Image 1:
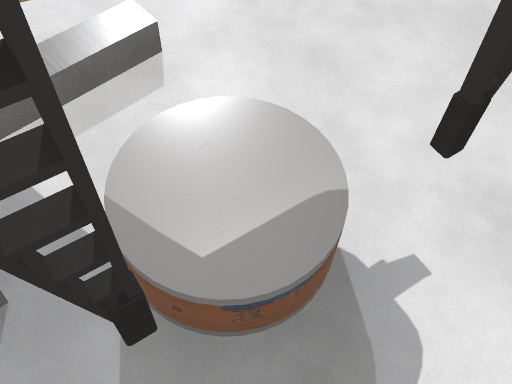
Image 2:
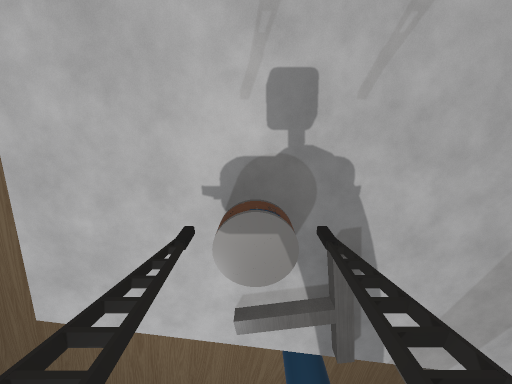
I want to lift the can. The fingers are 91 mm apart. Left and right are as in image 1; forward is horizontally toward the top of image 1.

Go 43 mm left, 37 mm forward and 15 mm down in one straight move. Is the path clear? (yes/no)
yes
